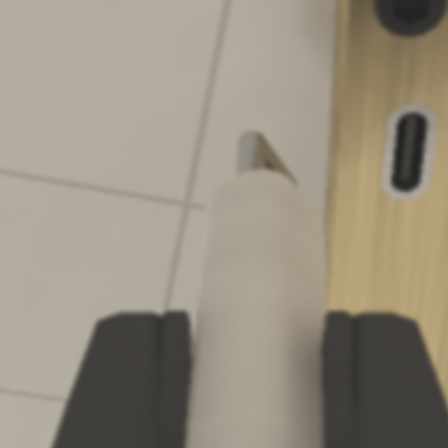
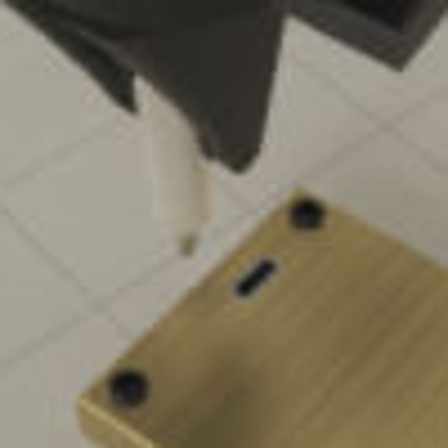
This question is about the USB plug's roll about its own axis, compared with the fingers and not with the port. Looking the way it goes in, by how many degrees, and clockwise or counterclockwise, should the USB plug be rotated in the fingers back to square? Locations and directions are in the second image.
It should be rotated 30° clockwise back to square.

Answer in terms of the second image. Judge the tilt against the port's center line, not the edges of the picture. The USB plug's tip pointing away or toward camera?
away

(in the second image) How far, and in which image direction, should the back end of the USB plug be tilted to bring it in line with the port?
4° to the right

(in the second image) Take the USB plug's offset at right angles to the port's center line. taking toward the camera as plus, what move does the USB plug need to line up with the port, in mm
+7 mm

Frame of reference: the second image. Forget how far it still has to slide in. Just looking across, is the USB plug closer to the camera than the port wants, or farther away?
farther away

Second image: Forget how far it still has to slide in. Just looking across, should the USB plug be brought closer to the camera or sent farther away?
closer

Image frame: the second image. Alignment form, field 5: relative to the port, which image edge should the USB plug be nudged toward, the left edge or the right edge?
Right edge

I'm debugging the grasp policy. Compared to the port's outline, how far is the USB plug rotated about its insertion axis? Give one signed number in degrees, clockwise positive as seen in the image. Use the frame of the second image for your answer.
-30°

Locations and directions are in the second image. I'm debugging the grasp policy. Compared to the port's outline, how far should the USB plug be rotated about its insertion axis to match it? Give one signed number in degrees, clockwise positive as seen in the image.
30°

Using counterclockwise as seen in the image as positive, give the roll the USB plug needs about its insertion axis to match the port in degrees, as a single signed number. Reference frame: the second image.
-30
